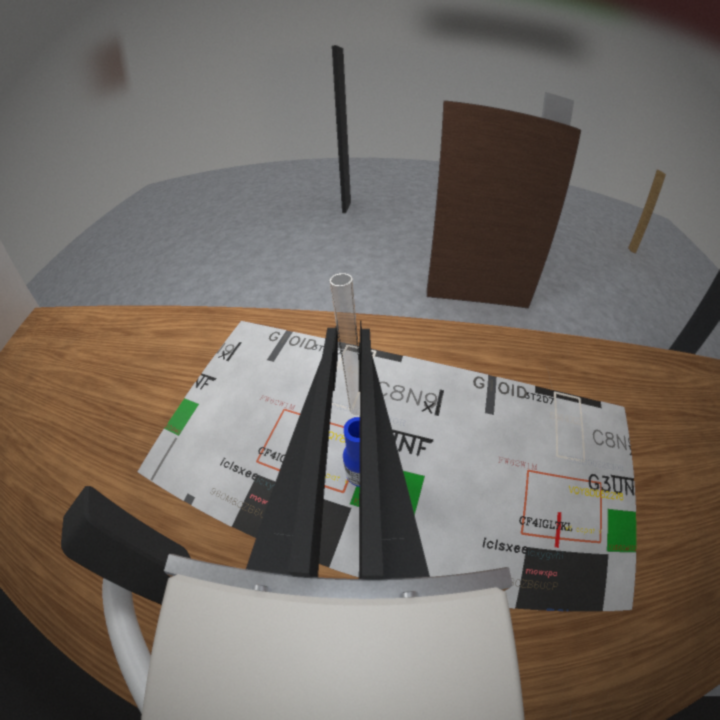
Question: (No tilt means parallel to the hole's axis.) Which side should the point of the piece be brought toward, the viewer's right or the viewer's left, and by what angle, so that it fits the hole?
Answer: The viewer's left, 2°
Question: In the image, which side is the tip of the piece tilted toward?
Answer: Right
